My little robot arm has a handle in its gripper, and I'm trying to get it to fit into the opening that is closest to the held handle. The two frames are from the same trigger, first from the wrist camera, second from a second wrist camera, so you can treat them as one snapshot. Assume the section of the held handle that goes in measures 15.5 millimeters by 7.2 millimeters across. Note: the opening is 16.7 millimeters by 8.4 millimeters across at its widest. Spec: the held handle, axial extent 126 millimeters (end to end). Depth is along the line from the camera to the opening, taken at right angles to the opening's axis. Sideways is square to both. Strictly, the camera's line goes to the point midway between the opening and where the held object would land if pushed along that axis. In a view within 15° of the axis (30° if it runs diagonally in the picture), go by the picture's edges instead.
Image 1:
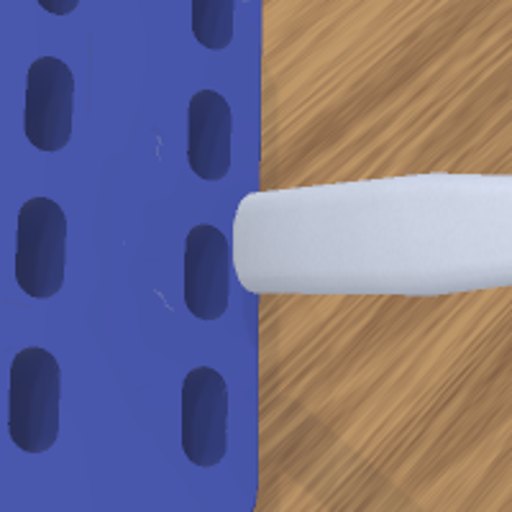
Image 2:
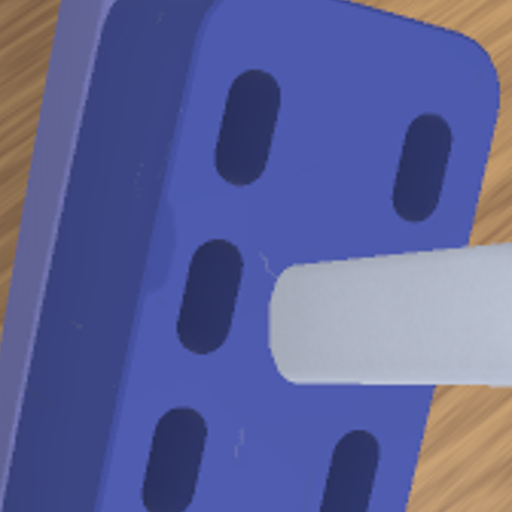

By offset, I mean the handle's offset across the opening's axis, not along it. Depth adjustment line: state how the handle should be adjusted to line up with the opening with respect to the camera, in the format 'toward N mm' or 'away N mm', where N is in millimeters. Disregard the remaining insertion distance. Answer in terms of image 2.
toward 2.5 mm
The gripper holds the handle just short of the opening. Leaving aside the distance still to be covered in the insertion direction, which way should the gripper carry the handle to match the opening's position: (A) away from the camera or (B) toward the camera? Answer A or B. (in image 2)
B
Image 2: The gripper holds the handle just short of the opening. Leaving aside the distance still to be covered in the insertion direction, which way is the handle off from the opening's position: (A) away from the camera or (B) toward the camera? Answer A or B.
A
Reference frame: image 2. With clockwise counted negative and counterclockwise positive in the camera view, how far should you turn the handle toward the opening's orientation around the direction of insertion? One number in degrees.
-7°
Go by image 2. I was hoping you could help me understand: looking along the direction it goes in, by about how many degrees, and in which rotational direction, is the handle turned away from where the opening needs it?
7° counterclockwise
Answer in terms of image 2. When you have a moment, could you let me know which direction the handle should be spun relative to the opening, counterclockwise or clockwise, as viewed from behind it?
Clockwise
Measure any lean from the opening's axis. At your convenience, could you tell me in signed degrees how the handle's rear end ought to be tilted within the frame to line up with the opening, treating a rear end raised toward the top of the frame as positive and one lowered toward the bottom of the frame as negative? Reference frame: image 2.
-12°
